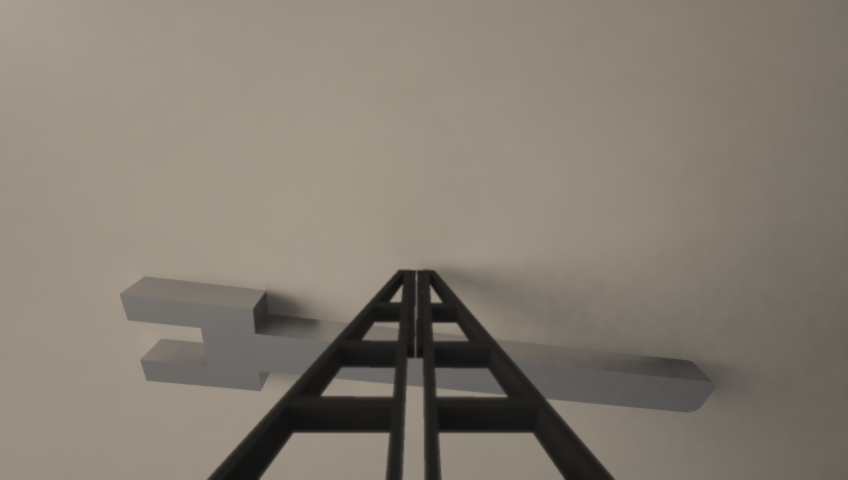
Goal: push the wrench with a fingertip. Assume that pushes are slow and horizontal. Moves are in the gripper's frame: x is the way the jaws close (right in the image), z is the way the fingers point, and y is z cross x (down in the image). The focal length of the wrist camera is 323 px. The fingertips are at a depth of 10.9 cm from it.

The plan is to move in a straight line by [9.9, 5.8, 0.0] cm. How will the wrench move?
It slides, and turns clockwise by about 10° (seen from above).

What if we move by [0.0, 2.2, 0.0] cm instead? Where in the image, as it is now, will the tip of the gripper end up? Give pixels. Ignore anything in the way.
[415, 325]

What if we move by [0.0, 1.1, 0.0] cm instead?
[416, 302]
